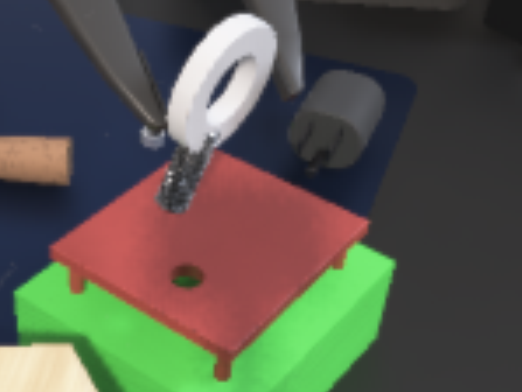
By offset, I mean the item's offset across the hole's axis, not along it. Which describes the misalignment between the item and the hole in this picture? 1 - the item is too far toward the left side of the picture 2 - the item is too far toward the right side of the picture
1

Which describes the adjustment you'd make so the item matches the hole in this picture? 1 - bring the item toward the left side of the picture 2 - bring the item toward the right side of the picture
2

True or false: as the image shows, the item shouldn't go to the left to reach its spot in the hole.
True

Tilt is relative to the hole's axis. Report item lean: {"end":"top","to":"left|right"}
{"end":"top","to":"right"}

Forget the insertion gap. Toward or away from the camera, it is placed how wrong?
Too far away from the camera

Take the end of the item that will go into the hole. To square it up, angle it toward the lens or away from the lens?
Away from the lens

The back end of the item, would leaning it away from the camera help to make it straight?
No
